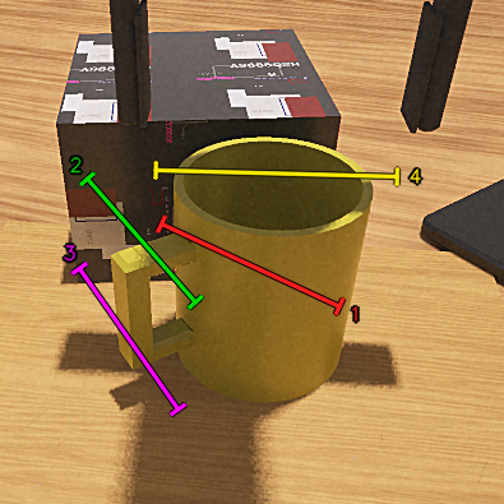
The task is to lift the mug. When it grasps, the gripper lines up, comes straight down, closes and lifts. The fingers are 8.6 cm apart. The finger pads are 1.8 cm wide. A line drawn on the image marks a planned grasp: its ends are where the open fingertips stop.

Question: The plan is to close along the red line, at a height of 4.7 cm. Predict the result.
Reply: It's held firmly, and lifts cleanly.
